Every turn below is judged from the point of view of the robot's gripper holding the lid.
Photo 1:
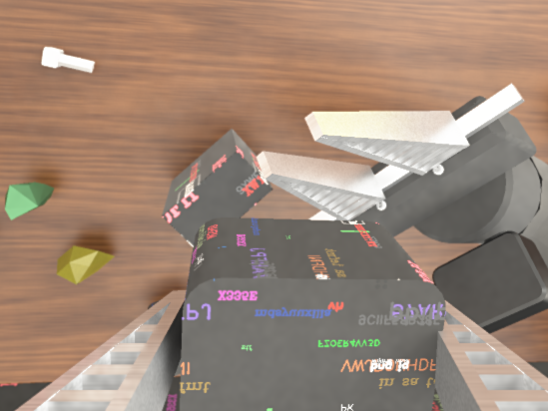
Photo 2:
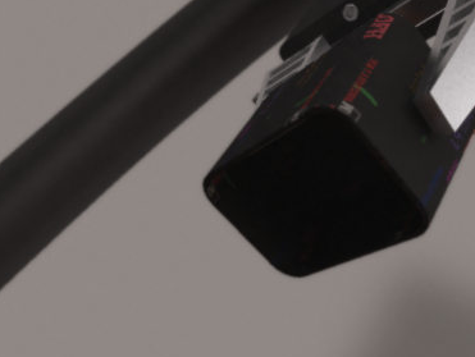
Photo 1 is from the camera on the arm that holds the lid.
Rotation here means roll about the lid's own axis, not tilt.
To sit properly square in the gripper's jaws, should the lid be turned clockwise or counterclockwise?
counterclockwise
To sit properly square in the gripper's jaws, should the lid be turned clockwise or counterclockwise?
counterclockwise
